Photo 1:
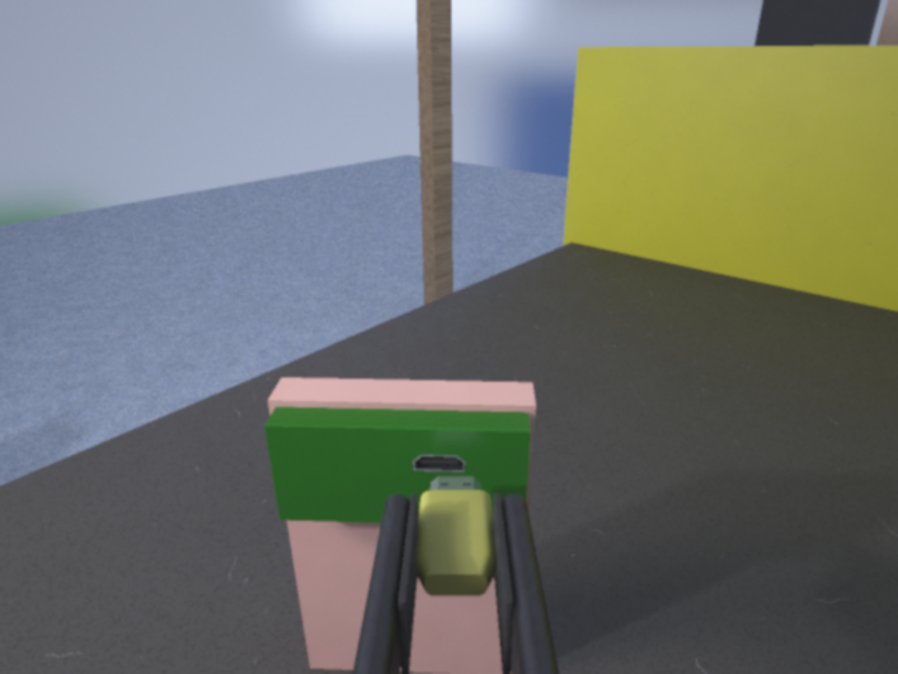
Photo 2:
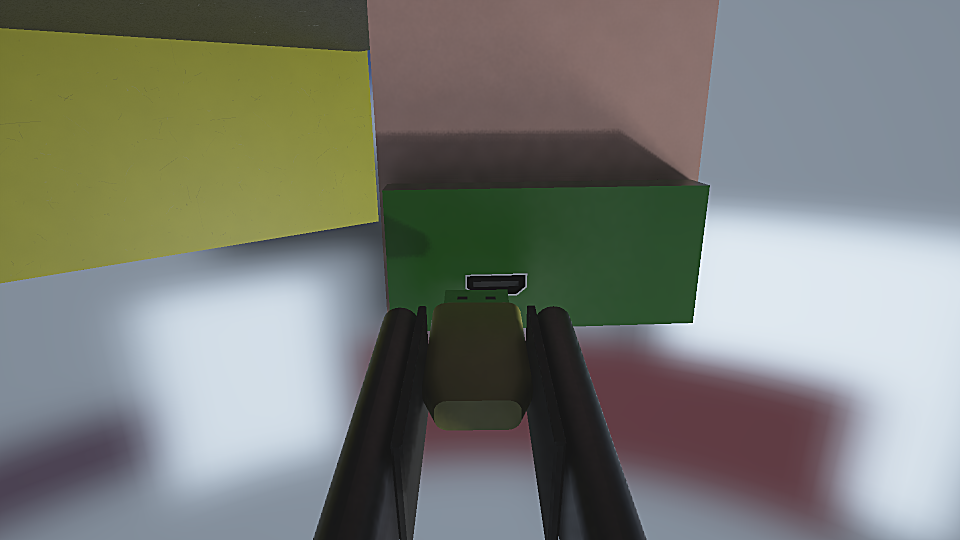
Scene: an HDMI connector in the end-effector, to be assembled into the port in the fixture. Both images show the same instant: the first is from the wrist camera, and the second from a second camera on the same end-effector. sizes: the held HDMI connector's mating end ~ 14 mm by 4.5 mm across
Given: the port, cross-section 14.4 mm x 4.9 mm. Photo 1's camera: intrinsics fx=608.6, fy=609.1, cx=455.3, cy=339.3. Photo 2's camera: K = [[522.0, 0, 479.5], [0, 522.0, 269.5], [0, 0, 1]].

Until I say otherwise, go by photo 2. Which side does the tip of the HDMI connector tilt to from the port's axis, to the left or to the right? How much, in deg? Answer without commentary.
Right, 4 degrees
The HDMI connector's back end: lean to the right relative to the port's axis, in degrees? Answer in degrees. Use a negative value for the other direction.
-4
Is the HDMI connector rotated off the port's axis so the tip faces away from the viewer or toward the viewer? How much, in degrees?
Toward, 6 degrees
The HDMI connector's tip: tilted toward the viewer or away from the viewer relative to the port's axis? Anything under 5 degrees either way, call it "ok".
Toward
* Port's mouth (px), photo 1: (439, 463)
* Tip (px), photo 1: (455, 483)
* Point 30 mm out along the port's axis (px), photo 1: (430, 537)
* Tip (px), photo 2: (476, 298)
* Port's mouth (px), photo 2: (496, 285)
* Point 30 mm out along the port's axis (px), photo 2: (509, 336)
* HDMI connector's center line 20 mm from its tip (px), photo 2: (477, 345)
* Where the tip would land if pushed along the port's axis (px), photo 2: (474, 285)
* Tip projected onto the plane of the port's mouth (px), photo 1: (457, 463)
